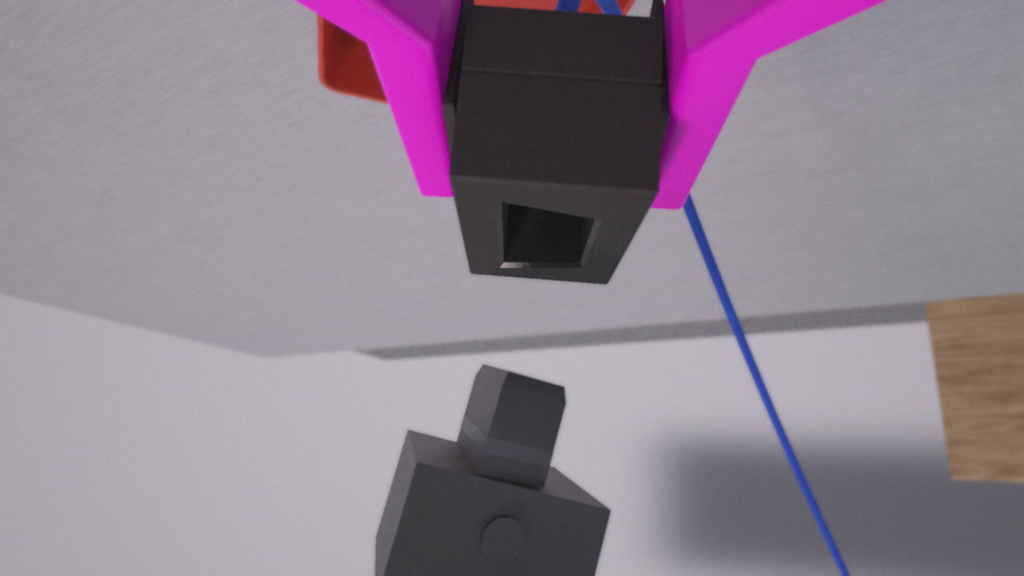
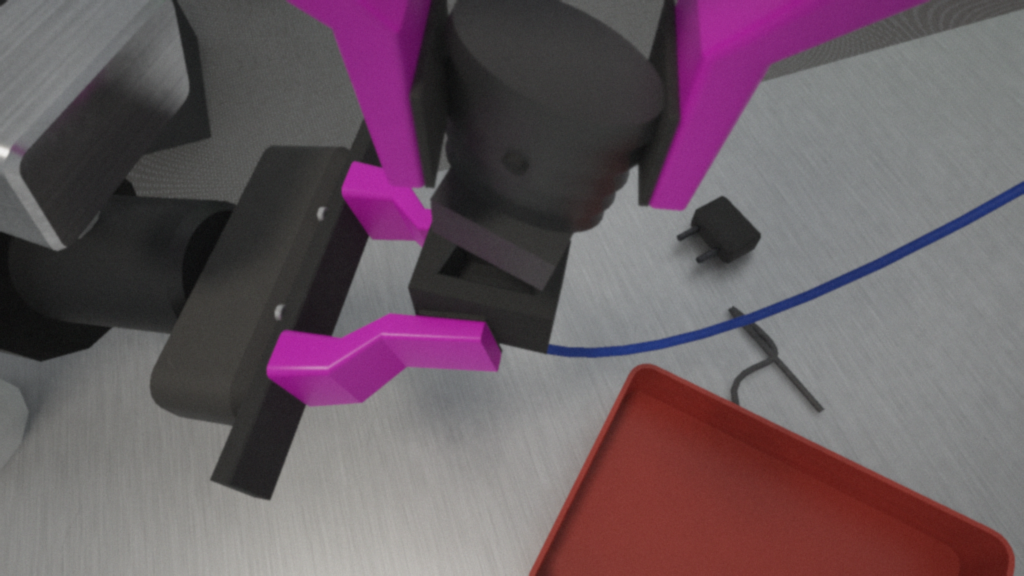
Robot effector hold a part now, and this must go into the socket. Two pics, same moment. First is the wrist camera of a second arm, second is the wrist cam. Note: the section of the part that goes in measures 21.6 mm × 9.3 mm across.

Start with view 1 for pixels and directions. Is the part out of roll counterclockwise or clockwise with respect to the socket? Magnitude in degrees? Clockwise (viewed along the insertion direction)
14 deg clockwise
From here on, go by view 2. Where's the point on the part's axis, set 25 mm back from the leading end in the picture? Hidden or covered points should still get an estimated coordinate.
[522, 188]
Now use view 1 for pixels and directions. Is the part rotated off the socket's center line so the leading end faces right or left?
Right
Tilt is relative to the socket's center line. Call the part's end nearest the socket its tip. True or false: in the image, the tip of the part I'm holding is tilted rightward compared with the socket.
True
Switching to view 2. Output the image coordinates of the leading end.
[509, 233]
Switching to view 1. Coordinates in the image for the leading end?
[522, 374]
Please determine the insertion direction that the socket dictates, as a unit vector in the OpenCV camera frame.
[0.08, -0.96, 0.27]
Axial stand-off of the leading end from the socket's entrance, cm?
1.81 cm
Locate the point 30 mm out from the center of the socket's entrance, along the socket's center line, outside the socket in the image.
[528, 463]
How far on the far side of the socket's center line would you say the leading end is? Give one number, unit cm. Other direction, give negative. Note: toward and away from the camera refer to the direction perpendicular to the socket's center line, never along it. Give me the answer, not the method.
+0.48
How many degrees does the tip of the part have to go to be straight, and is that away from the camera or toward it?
7°, away from the camera
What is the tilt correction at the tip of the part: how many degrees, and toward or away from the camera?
7° away from the camera
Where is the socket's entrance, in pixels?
[544, 242]
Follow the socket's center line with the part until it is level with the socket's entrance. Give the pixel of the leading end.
[531, 253]
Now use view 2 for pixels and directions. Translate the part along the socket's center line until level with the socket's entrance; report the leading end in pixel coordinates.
[508, 272]
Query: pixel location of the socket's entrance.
[491, 262]
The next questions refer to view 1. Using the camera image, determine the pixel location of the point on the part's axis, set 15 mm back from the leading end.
[493, 480]
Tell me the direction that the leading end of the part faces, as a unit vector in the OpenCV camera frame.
[0.27, -0.95, 0.13]
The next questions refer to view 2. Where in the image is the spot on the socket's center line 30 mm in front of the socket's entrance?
[489, 191]
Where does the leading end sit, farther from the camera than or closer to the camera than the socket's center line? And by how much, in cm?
0.28 cm closer
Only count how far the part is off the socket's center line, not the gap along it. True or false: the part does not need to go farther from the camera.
False
